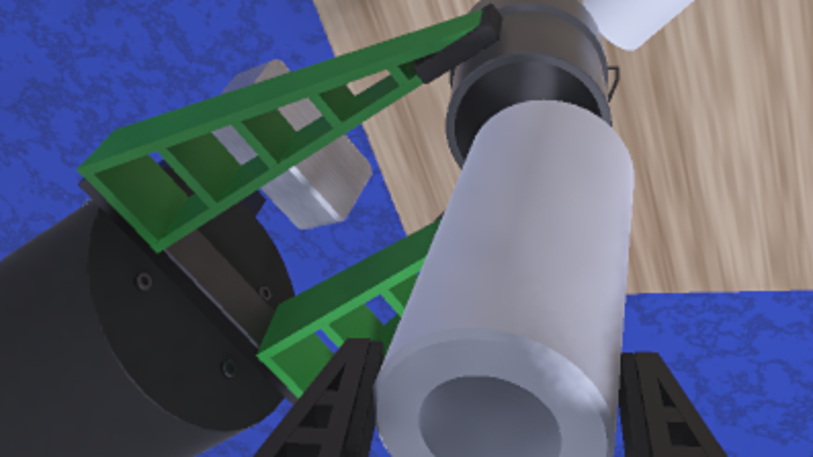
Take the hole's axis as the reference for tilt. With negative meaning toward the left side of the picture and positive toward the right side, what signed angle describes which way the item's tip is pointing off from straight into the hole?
+9°
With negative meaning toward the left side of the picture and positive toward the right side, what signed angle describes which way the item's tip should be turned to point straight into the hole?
-9°
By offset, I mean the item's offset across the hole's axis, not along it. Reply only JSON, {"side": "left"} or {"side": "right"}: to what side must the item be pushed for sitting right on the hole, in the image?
{"side": "left"}
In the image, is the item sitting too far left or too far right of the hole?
Right
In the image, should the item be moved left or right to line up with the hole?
Left
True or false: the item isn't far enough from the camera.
True
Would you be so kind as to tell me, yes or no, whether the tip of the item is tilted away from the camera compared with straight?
No
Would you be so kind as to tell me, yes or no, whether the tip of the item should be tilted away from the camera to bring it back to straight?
Yes
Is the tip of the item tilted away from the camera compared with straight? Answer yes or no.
no
